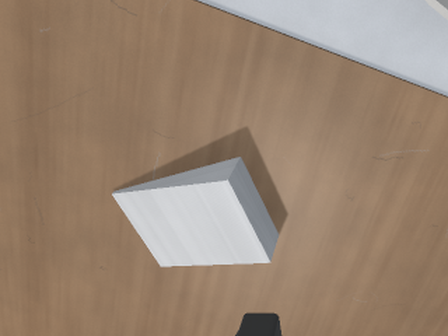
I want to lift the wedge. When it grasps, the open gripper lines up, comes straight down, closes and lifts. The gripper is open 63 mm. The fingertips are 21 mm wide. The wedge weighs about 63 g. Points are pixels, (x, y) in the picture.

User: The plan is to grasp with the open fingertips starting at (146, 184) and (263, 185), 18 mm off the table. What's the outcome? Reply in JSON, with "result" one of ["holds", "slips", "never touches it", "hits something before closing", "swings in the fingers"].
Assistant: {"result": "slips"}
